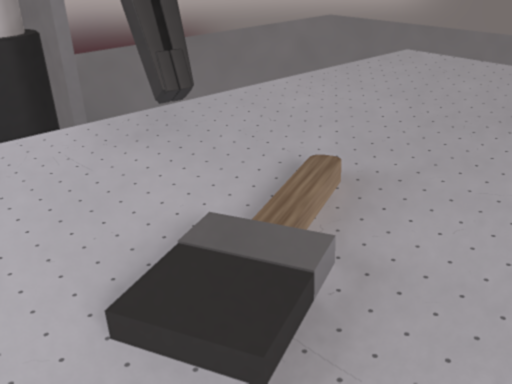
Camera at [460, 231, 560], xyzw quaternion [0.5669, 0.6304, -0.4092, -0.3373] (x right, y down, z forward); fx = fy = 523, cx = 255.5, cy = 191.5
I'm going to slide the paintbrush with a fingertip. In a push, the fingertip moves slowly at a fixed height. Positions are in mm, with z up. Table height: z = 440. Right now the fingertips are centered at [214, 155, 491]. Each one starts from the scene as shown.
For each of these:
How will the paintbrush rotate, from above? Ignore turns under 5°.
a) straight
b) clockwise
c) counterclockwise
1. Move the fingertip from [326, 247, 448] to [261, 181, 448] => b
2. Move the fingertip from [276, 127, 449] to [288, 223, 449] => c
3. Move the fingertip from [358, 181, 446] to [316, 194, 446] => a
